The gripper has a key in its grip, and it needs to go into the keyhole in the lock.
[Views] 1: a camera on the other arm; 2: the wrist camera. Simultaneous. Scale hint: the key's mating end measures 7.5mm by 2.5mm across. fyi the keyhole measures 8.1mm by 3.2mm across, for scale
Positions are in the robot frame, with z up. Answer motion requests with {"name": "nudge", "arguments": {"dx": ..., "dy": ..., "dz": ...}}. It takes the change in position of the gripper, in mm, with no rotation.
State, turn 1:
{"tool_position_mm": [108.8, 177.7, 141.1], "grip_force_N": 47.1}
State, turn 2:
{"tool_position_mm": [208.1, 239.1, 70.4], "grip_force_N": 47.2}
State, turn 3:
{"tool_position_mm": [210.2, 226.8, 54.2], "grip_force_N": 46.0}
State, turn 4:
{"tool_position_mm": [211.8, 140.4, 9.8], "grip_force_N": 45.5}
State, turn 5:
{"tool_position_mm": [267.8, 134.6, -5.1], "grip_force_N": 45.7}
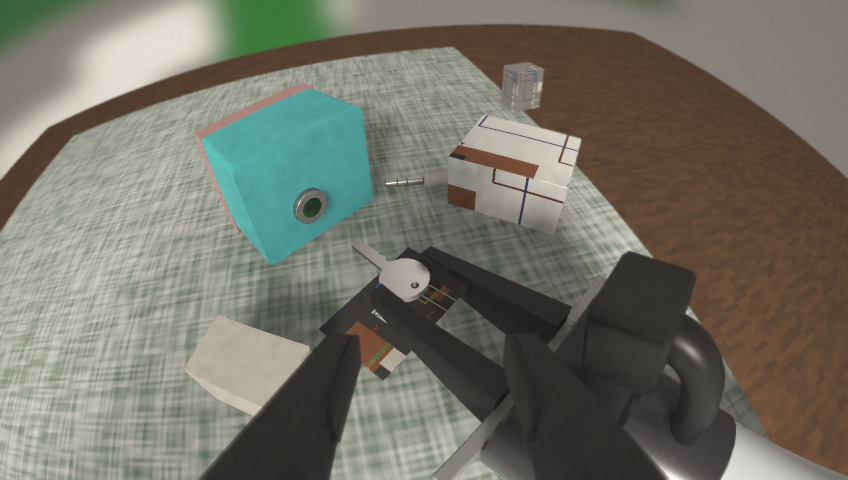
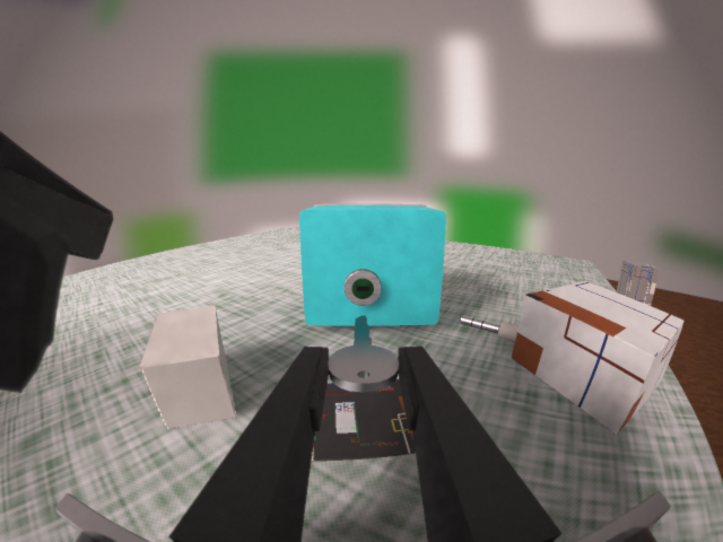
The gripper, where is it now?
[267.8, 134.6, -5.1]
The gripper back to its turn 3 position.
{"name": "nudge", "arguments": {"dx": -57.6, "dy": 92.2, "dz": 59.3}}
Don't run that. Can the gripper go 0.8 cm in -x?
{"name": "nudge", "arguments": {"dx": -8.0, "dy": 0.0, "dz": 0.0}}
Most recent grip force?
45.7 N
